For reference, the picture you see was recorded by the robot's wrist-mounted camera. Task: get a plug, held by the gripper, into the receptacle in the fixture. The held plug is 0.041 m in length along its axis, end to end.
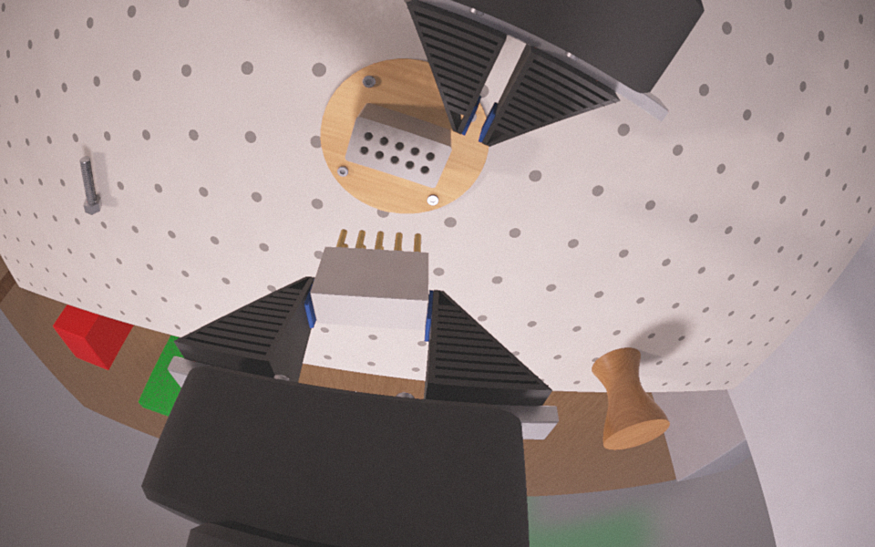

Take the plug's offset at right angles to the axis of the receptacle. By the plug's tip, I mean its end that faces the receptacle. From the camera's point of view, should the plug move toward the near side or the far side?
Toward the near side.

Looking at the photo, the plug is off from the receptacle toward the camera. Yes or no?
No

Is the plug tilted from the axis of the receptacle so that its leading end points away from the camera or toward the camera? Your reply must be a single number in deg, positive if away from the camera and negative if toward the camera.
-0.7

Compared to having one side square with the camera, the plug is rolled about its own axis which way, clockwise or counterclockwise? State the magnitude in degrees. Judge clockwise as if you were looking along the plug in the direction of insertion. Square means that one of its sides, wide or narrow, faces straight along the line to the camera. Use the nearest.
counterclockwise, 7.9°

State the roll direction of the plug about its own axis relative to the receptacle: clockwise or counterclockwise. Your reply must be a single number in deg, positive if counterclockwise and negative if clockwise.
15.6

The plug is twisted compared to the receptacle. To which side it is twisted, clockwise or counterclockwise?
Counterclockwise

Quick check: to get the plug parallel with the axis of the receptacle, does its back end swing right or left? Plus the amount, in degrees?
left, 2.1°

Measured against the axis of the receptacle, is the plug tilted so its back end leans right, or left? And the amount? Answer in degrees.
right, 2.1°

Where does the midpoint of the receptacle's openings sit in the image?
(397, 153)

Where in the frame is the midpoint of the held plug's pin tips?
(380, 240)

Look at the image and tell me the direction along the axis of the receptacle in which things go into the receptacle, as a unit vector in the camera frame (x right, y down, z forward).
[0.02, -0.67, 0.74]

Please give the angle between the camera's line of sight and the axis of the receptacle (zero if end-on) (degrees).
24.8°

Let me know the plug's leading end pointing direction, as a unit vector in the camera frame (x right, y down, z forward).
[-0.01, -0.69, 0.72]

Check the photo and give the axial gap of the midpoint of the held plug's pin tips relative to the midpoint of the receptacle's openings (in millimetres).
41.6 mm

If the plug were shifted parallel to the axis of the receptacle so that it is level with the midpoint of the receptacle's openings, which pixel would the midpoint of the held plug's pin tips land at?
(392, 193)
